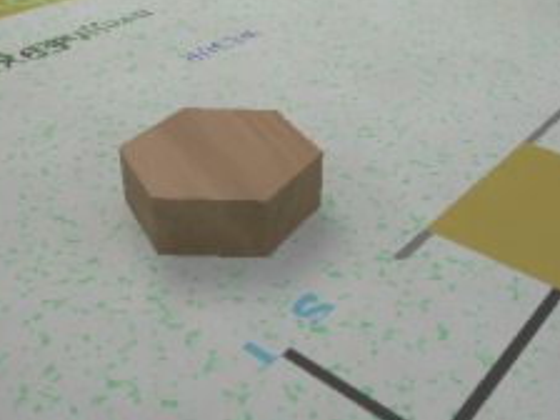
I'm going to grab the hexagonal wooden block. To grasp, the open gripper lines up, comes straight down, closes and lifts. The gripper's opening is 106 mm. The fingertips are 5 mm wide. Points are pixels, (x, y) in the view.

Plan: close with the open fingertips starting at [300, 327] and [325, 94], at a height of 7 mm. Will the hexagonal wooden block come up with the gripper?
No
